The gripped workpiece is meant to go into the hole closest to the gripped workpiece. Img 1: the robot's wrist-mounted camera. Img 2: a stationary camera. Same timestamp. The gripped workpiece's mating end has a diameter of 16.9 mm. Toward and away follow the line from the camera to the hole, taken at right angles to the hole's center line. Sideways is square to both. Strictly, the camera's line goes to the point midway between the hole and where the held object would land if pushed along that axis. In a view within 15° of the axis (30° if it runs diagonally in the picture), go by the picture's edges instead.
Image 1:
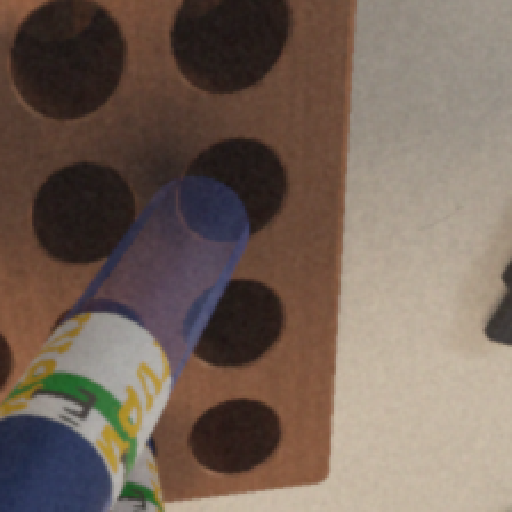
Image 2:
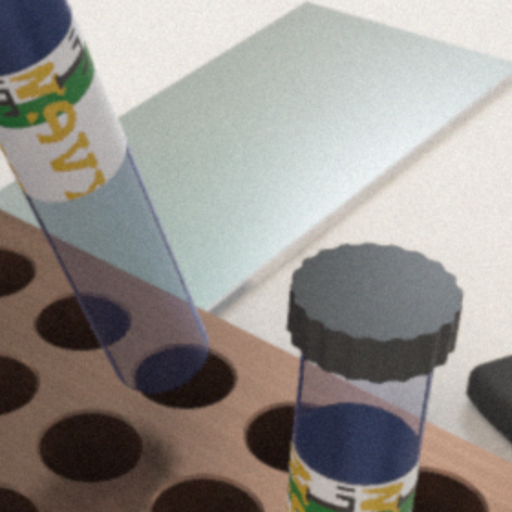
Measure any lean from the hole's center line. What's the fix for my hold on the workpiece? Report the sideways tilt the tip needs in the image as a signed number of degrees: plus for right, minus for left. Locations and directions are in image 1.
-19°
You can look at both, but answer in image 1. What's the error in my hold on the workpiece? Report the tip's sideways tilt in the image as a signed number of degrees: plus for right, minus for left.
19°
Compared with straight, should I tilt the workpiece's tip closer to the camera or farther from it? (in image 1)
Closer to the camera.
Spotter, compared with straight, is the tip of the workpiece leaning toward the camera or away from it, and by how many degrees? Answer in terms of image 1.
Away from the camera, 11°
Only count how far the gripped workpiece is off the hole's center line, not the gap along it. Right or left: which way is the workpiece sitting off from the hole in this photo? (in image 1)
left
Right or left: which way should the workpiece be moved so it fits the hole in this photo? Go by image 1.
right
